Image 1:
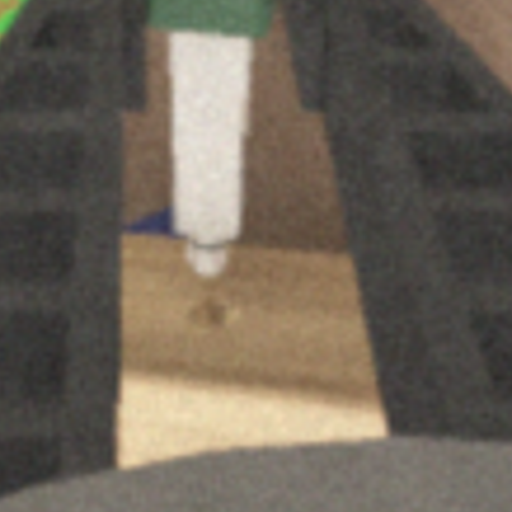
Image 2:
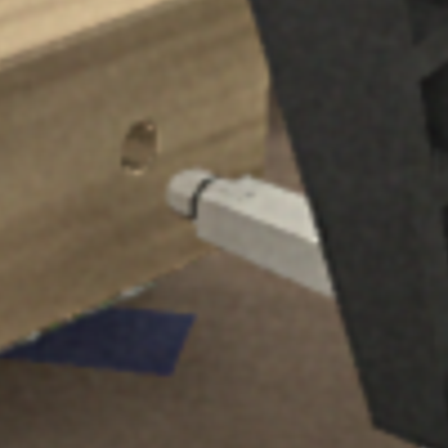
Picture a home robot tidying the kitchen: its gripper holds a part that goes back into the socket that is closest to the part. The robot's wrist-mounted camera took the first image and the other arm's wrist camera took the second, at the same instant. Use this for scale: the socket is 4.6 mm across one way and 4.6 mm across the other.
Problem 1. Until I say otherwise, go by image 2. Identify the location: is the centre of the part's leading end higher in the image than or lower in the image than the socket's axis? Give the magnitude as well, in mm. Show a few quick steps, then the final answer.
Tip at (179, 189), socket at (140, 147)
Gap along the axis ≈ 3.9 mm
Pushed straight in, it lands at (148, 176)
Its miss has a component of 24.6 px down in the image
Scale that way ≈ 11.04 px/mm
Offset = 24.6 / 11.04 = 2.2 mm
Answer: 2.2 mm lower

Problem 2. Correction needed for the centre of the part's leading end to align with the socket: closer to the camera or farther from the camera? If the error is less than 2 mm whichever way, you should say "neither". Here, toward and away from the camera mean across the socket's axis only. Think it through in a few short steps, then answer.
Image 2: tip at (179, 189), socket at (140, 147)
Image 1: tip at (208, 265), socket at (213, 312)
Let g be the gap along the axis, d the offset away from image 2's camera, and s the offset downward in image 2
s ≈ 2.2 mm
In image 2 it looks 4.7 mm out along the axis: 0.78 g + 0.63 d = 4.7
In image 1 it looks -0.7 mm across the axis (right is positive): -0.79 d + 0.62 s = -0.7
Solving: g = 3.9 mm, d = 2.6 mm
Answer: closer

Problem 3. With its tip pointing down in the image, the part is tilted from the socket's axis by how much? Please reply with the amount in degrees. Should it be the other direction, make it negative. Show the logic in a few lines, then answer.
Tip at (179, 189)
10 mm back along its center line: (261, 222)
If it were straight, that would be at (261, 222)
The difference has a component of 0.0 px up in the image
At about 11.34 px/mm, that's 0.0 / 11.34 = 0.0 mm
Its tail end leans asin(0.0 / 10) = 0° that way
Answer: 0
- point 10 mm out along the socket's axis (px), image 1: (215, 235)
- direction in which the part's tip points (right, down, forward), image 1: [0.00, 0.94, 0.34]
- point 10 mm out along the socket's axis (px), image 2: (221, 179)
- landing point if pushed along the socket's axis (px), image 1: (207, 294)

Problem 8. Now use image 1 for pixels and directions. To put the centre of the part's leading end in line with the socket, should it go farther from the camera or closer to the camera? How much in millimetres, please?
3.4 mm closer

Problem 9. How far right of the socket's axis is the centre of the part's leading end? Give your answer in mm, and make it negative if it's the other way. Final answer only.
-0.7
